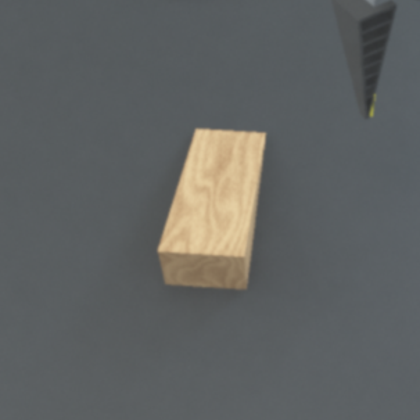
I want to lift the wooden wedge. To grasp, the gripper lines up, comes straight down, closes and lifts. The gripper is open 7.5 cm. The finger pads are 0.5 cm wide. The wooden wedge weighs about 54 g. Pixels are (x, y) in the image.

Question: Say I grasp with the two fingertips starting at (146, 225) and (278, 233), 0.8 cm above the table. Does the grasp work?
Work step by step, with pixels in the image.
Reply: Way in: clear.
The fingers overlap it by 1.6 cm from their tips.
Width at the pads: 4.3 cm
Once gripped, the pads press on it head-on.
Weight: about 54 g
Center of mass: (214, 214), 0.9 cm horizontally from the middle of where it's gripped
The pads can hold that.
Answer: Yes.
